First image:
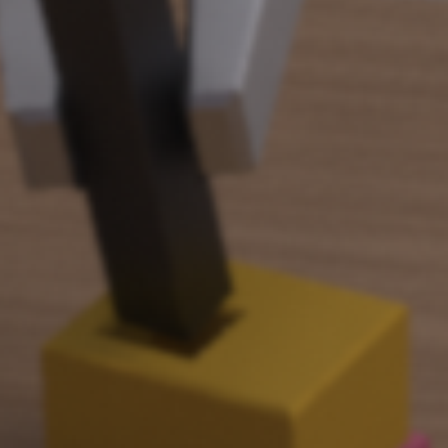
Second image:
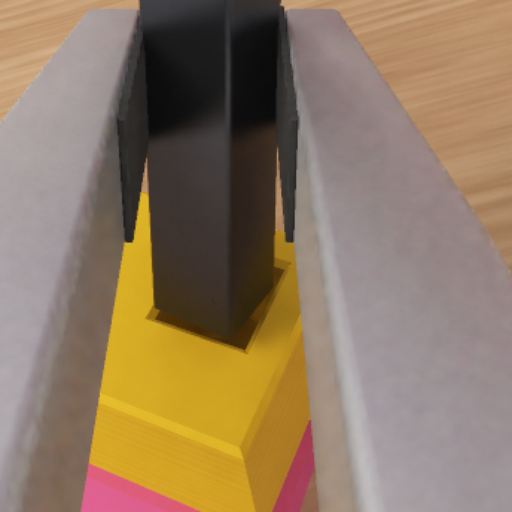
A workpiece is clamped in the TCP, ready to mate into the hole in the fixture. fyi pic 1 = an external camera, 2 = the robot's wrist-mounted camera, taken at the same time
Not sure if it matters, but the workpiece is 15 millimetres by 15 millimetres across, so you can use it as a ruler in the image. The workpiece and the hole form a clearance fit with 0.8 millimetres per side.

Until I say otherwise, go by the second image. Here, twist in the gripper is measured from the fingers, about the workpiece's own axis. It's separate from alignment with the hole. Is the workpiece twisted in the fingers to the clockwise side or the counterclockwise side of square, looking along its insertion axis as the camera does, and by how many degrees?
the clockwise side, 30 degrees
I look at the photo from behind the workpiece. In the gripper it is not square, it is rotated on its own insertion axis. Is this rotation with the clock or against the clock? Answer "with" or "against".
with
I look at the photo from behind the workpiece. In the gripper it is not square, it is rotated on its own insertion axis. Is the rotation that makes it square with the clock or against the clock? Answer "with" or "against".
against
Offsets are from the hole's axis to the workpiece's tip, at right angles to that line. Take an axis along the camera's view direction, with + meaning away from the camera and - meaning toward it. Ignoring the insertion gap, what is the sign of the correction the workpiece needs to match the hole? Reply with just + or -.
+
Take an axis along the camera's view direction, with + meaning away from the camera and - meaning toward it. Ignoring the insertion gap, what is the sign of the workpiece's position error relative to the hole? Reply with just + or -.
-
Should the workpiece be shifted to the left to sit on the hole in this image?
No
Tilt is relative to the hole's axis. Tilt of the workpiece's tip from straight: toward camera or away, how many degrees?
Toward, 12°
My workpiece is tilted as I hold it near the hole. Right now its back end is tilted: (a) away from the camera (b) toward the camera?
a
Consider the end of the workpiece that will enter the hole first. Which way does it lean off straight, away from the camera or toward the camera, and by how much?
Toward the camera, 12°
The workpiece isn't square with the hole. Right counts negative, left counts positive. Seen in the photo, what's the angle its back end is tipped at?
-9°
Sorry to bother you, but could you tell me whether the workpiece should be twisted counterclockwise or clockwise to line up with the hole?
Counterclockwise
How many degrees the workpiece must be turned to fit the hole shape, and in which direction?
4° counterclockwise
